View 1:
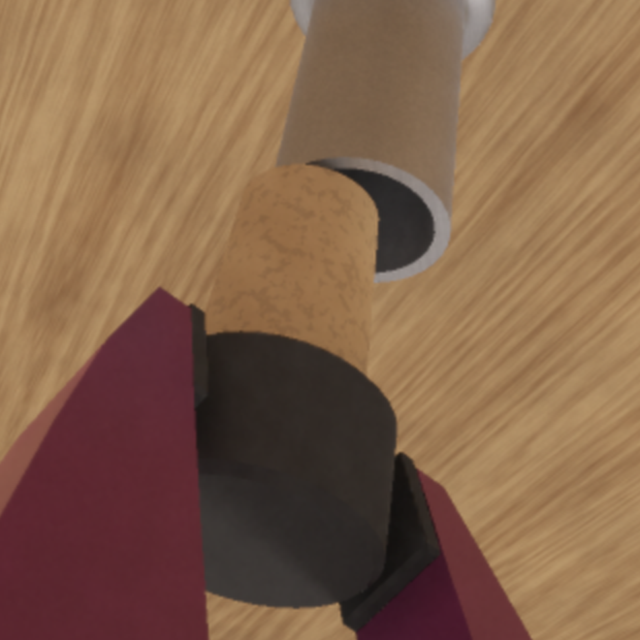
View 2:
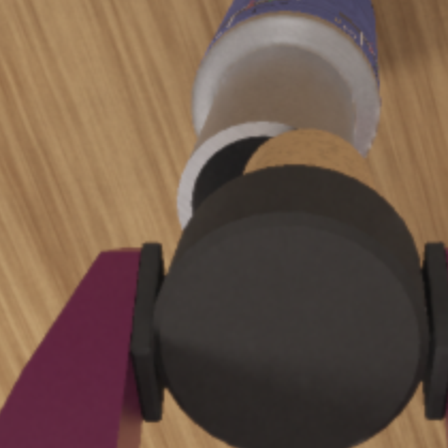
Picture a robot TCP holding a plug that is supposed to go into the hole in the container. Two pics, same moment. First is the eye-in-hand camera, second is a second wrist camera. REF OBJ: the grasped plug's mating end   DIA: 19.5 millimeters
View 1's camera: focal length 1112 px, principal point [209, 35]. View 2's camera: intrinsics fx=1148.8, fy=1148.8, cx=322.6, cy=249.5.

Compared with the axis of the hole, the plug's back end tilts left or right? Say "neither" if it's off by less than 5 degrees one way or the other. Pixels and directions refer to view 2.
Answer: neither

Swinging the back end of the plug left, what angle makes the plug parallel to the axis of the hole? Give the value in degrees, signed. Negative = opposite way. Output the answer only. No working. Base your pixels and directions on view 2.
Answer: 0.0

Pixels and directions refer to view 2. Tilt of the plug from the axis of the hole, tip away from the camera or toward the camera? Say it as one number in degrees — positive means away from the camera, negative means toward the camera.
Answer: 0.0

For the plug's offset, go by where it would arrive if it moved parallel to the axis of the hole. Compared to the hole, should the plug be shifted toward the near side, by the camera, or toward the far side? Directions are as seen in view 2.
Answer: Toward the far side, 3 mm.

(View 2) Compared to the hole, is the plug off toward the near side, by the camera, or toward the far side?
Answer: Toward the near side, 3 mm.

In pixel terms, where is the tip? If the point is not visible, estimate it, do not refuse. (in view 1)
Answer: [309, 213]

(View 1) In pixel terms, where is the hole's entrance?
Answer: [356, 222]

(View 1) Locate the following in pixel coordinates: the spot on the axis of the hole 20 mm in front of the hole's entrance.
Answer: [336, 353]

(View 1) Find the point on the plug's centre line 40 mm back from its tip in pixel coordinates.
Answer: [251, 509]

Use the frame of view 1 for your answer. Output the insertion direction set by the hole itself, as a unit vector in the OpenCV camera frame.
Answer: [0.21, -0.63, 0.75]

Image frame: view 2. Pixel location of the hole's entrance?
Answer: [264, 206]

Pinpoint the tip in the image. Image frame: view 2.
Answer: [307, 192]

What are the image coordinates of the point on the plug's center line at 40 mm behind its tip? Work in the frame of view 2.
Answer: [291, 329]

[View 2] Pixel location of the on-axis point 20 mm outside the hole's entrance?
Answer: [252, 266]

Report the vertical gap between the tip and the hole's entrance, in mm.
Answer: 1 mm

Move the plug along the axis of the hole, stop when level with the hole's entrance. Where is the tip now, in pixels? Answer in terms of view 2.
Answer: [307, 190]

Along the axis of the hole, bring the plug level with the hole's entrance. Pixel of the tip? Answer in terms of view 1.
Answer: [310, 207]
